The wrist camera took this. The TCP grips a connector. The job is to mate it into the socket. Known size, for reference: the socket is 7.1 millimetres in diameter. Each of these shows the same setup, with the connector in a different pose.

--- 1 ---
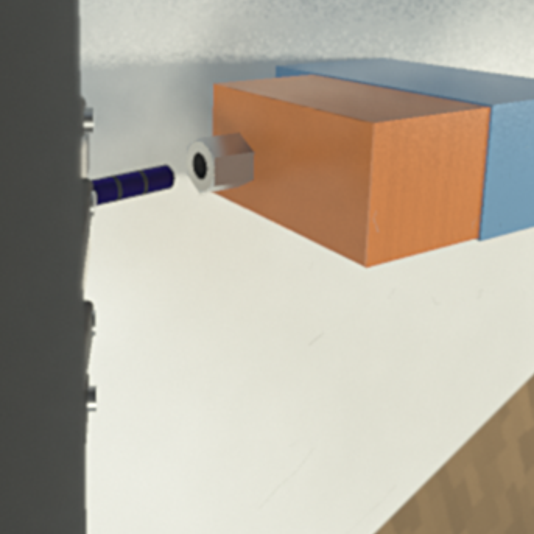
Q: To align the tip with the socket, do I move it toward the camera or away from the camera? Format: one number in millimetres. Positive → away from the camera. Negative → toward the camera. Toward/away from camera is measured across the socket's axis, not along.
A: -3

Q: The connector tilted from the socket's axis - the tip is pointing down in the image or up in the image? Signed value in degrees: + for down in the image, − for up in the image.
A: -3

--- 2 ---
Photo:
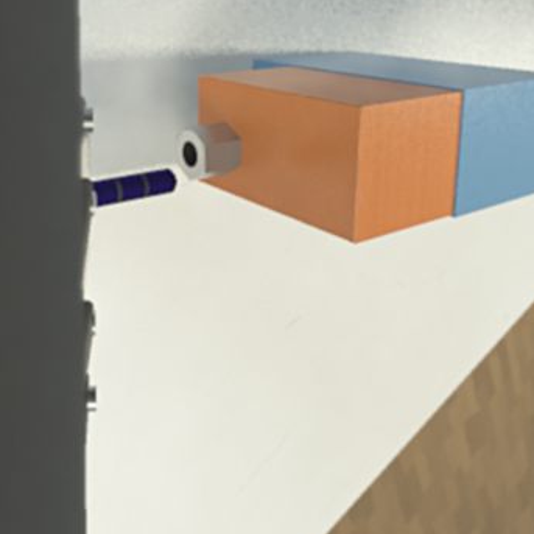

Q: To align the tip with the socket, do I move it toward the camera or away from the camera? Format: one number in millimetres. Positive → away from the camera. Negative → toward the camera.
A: 3

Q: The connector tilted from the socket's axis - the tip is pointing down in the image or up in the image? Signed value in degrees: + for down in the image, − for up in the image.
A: 0

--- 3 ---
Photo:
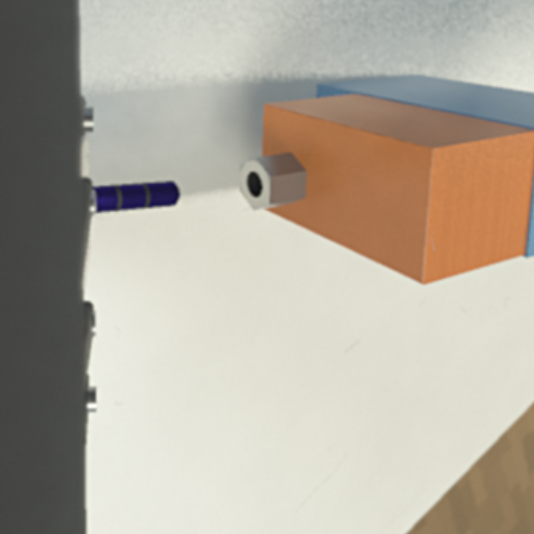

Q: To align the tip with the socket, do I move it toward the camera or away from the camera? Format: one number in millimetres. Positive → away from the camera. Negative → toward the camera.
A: 0

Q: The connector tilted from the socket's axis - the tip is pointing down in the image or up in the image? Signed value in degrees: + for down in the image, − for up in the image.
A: 4

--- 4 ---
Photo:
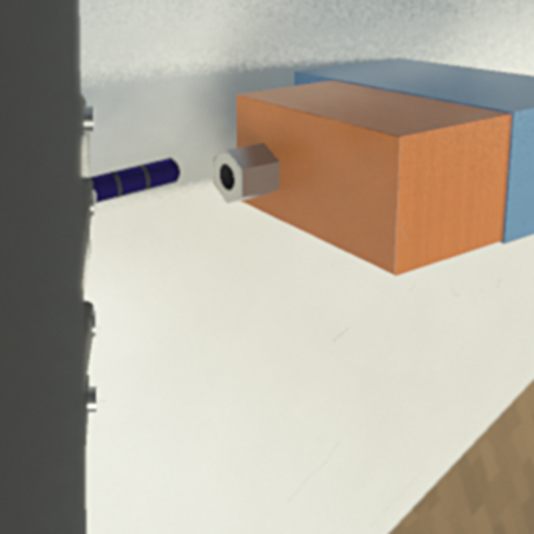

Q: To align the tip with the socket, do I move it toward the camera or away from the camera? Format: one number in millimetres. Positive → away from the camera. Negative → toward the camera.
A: 3

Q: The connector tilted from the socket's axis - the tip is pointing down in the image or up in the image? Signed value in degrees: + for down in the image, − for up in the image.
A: -3

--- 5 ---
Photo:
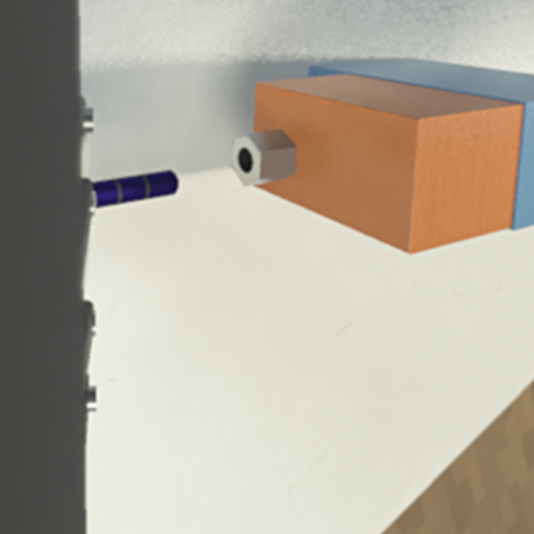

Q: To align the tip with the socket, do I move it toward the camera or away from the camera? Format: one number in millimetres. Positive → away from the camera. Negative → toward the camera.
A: 2

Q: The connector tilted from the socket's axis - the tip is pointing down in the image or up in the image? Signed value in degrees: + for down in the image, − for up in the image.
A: 0

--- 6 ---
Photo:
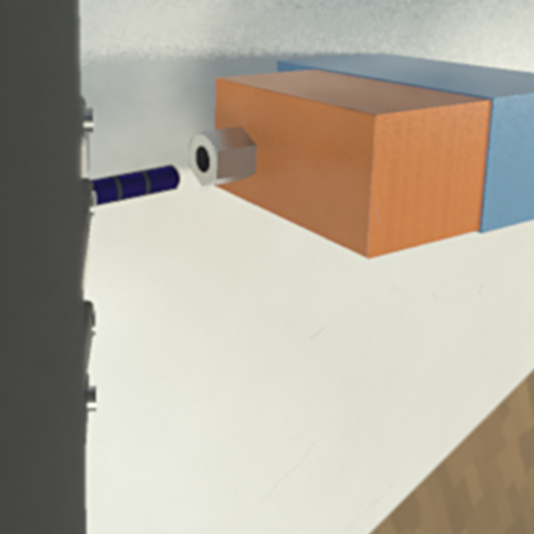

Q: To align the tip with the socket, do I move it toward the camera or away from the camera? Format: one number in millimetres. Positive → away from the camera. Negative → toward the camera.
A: 1

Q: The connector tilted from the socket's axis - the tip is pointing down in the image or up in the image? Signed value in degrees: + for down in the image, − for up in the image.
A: -2

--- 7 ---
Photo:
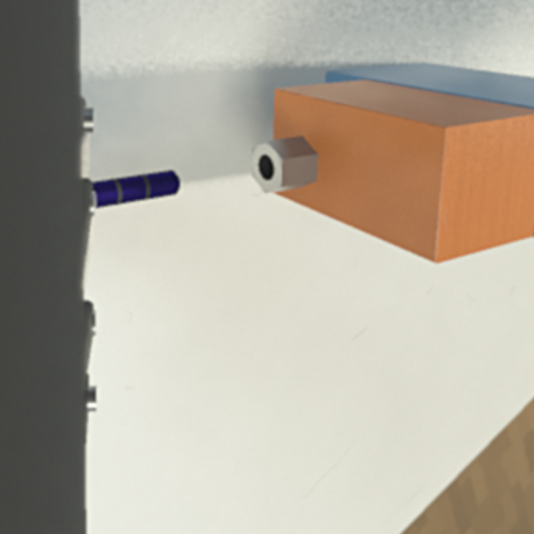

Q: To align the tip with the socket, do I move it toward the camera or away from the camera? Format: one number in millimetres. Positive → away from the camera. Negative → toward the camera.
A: 0

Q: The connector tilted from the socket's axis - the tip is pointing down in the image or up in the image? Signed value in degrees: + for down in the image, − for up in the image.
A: 0

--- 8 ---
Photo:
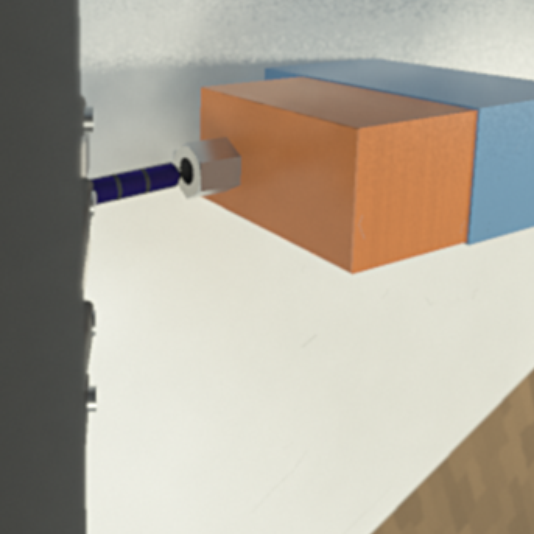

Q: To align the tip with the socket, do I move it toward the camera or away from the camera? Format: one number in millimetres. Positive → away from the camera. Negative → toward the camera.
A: 1

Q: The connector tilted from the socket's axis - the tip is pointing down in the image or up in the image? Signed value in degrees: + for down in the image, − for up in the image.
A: -3
